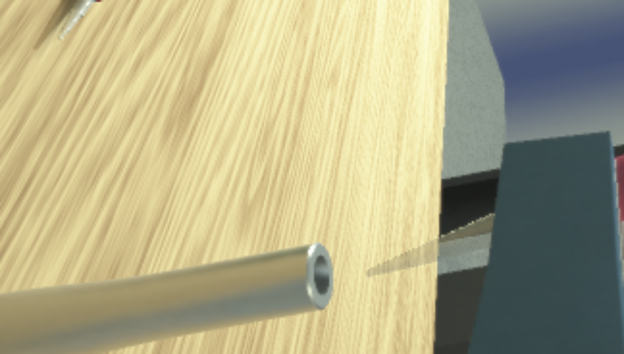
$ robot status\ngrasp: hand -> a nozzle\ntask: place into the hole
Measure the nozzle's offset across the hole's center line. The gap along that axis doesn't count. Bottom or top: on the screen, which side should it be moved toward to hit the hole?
top
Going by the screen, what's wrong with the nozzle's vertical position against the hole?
It's low
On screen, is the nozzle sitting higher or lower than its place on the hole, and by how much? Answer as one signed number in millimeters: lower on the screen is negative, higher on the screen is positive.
-1 mm
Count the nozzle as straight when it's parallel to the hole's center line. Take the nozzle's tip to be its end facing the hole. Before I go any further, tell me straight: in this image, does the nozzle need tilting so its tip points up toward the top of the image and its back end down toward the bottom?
Yes
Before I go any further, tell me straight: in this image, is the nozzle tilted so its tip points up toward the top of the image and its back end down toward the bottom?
No
